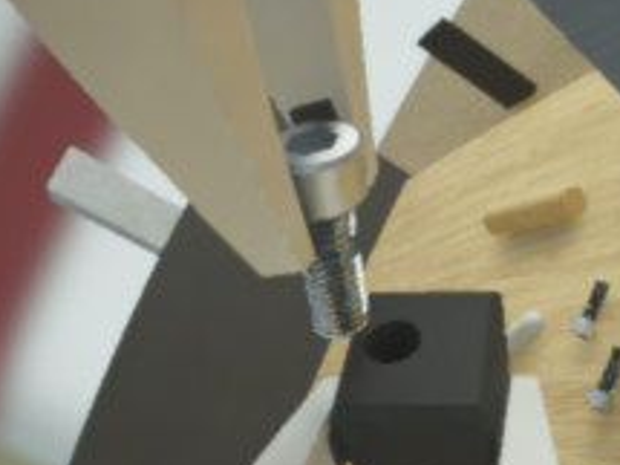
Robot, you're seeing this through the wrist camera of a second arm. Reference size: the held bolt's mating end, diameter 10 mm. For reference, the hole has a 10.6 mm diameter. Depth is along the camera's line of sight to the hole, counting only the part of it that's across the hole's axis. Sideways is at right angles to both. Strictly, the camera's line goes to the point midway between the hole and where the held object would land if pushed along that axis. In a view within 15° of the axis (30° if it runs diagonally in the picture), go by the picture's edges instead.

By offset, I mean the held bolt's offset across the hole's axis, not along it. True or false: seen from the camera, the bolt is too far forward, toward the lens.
False
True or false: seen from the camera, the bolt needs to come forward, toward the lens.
True
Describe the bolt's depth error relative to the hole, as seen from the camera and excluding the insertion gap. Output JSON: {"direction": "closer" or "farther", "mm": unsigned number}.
{"direction": "farther", "mm": 5.8}
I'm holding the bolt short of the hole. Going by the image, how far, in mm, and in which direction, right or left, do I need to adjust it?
7.9 mm, right
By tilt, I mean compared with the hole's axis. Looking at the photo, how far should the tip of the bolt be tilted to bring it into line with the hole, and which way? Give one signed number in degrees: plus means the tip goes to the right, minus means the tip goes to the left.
6°
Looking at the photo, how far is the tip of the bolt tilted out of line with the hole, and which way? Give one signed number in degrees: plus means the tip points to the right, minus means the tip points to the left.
-6°
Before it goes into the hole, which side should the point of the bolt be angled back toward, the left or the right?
It should be angled back toward the right.
